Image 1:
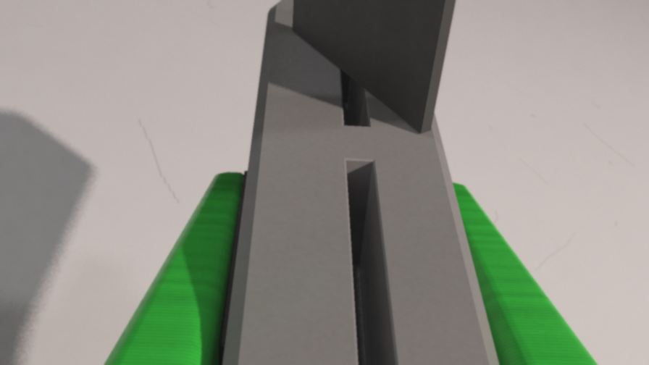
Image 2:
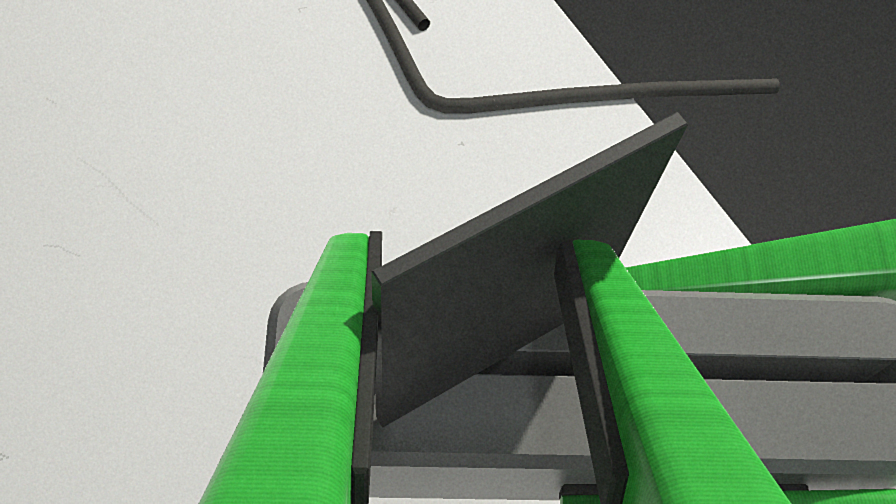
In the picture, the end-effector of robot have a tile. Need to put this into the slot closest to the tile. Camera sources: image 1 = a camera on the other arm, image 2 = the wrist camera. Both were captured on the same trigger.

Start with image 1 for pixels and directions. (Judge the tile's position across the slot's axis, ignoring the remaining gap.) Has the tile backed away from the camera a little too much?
No
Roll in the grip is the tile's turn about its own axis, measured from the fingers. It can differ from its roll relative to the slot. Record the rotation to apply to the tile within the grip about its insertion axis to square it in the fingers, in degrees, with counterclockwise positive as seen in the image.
-31.8°
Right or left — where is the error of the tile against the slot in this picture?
Right
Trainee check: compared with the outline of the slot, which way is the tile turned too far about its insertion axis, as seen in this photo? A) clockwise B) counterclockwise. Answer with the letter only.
B
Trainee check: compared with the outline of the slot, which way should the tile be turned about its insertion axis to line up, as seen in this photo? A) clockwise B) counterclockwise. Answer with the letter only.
A
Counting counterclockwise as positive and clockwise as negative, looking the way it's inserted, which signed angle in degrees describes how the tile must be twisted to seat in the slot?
-31.8°
